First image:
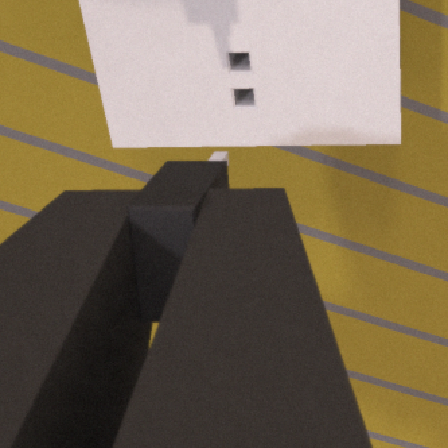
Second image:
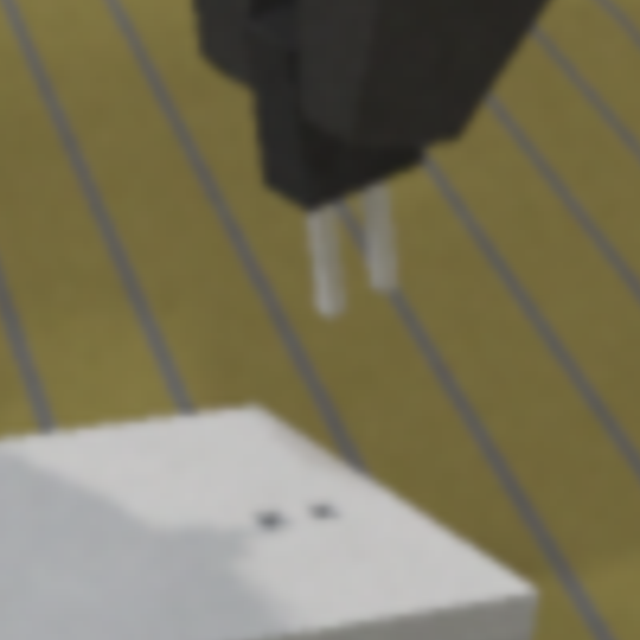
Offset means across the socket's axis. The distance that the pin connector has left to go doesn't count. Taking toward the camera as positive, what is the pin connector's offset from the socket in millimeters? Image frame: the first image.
-3 mm

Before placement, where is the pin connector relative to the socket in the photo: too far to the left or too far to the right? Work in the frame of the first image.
It's too far to the right.

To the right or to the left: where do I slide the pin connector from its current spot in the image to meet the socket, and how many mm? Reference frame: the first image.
To the left, 1 mm

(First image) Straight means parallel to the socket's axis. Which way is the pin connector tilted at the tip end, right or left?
Right

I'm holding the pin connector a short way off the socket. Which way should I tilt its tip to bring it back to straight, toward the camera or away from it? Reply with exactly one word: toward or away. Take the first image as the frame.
toward

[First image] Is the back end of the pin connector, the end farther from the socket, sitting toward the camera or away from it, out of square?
Toward the camera
